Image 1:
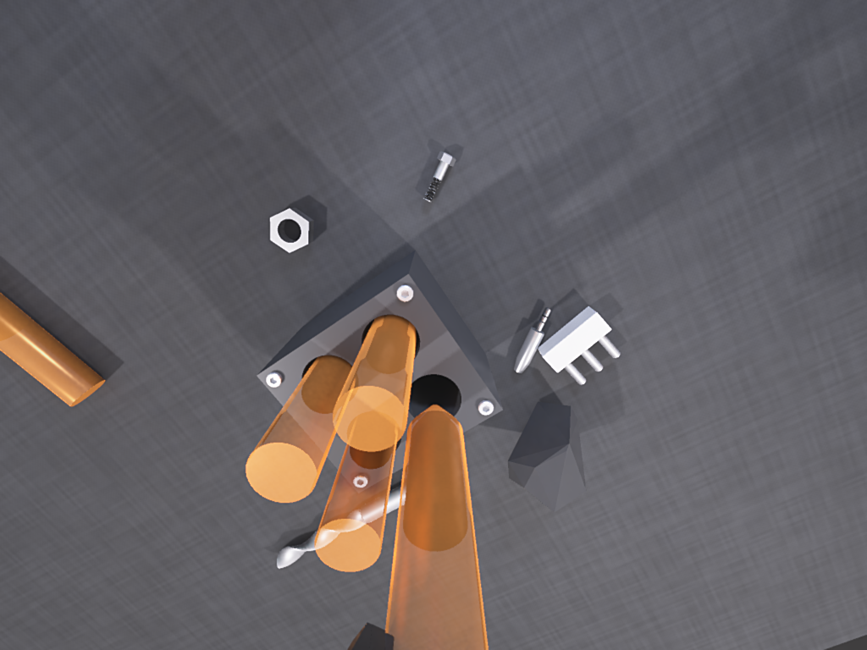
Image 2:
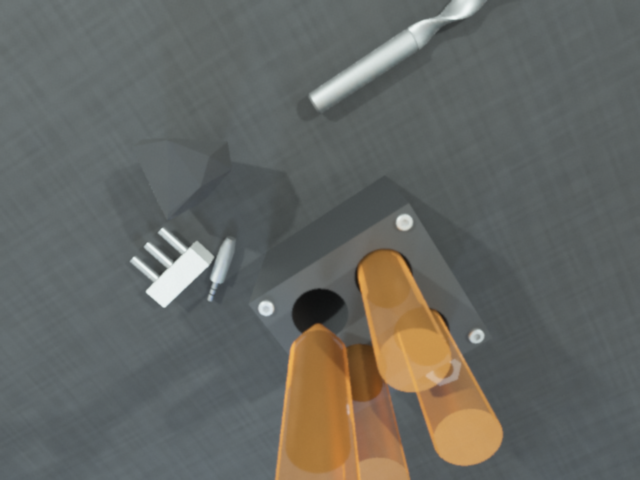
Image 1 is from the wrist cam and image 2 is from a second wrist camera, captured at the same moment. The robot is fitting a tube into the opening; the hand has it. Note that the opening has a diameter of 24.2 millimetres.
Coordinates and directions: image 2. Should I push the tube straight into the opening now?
Yes. It's lined up and straight, so push it straight in.
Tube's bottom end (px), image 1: [435, 410]
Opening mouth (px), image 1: [433, 399]
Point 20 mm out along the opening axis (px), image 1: [433, 424]
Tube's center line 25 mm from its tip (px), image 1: [435, 445]
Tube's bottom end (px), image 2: [318, 329]
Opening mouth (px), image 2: [319, 314]
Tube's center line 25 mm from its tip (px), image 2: [318, 365]
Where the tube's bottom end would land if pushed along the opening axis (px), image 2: [318, 316]
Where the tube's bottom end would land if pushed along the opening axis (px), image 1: [434, 397]
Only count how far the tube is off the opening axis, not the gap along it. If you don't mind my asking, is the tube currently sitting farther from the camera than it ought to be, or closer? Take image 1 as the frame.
closer
